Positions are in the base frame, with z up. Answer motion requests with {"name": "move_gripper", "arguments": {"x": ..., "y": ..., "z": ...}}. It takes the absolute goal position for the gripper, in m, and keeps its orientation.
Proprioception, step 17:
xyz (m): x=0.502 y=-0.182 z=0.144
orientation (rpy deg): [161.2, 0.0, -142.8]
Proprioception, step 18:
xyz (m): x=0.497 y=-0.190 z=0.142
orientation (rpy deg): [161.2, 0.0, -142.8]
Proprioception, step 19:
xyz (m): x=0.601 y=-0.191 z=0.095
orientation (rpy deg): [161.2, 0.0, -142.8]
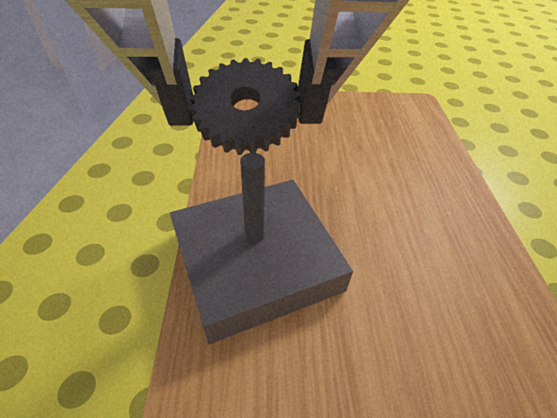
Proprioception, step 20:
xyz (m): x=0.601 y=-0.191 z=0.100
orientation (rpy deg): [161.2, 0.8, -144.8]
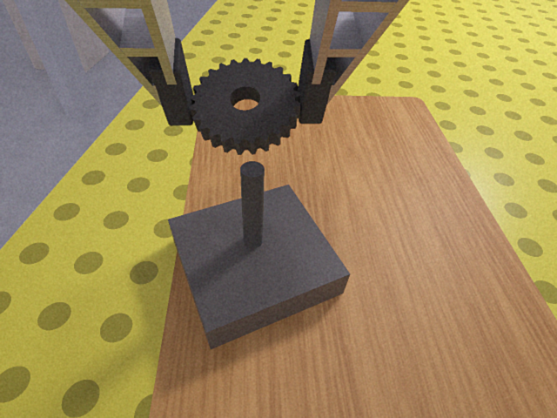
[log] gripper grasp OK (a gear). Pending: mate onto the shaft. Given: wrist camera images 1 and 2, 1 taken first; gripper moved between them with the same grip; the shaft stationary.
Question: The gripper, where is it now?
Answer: x=0.601 y=-0.191 z=0.100
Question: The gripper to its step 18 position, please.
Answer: {"name": "move_gripper", "arguments": {"x": 0.497, "y": -0.190, "z": 0.142}}
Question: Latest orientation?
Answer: [161.2, 0.8, -144.8]
